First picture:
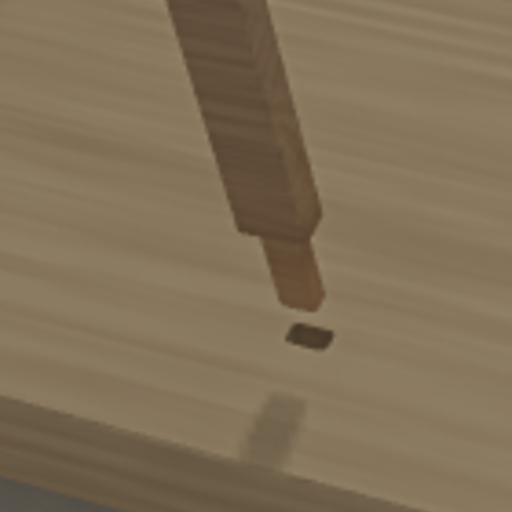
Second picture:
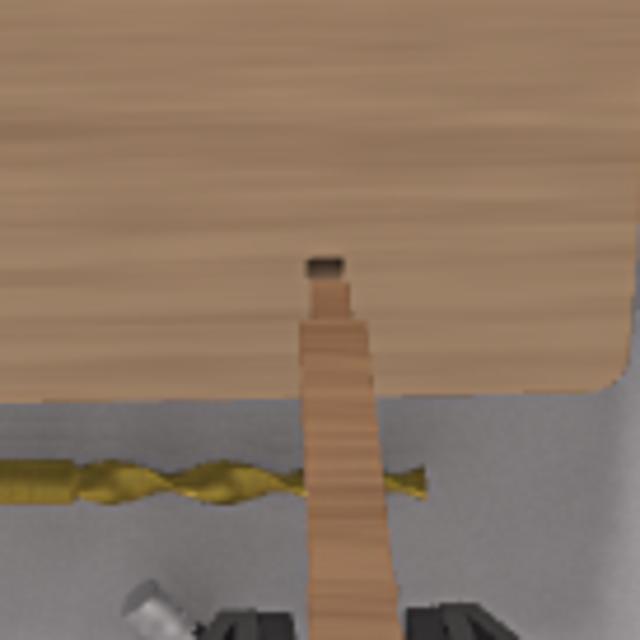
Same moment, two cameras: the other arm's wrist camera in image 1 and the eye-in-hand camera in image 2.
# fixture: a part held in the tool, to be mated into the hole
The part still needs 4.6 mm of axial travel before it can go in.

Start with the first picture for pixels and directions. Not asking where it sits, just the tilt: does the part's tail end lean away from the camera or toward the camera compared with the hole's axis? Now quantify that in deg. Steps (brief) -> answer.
If it were straight, the part would be seen about 43° from end-on
It's seen about 42° from end-on
Its tail end leans 43 - 42 = 1° toward the camera, so its leading end points away from the camera
Answer: 1 deg toward

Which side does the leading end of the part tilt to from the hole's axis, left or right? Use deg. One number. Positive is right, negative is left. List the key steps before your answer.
Leading end at (303, 301)
30 mm back along its center line: (226, 36)
If it were straight, that would be at (254, 27)
The difference has a component of 29.5 px left
At about 13.73 px/mm, that's 29.5 / 13.73 = 2.1 mm
Its tail end leans asin(2.1 / 30) = 4° that way, so its leading end points right
Answer: 4

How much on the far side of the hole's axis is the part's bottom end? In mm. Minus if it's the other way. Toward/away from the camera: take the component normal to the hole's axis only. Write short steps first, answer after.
The first picture: leading end at (303, 301), hole at (309, 336)
The second picture: leading end at (329, 288), hole at (325, 269)
Let g be the gap along the axis, d the offset away from the first picture's camera, and s the offset to the right in the first picture
s ≈ 0.0 mm
In the first picture it looks 3.0 mm out along the axis: 0.67 g + 0.74 d = 3.0
In the second picture it looks 1.9 mm out along the axis: 0.41 g - 0.86 d - 0.31 s = 1.9
Solving: g = 4.5 mm, d = 0.0 mm
Answer: 0.0
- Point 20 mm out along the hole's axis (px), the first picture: (280, 169)
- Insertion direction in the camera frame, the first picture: [0.04, 0.60, 0.80]
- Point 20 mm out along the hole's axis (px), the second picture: (344, 359)
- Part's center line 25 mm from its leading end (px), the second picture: (339, 424)
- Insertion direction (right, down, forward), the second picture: [-0.01, -0.31, 0.95]
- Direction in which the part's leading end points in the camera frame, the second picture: [0.05, -0.36, 0.93]
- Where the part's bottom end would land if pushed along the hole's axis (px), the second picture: (325, 269)
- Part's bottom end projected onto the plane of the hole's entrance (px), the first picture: (309, 337)
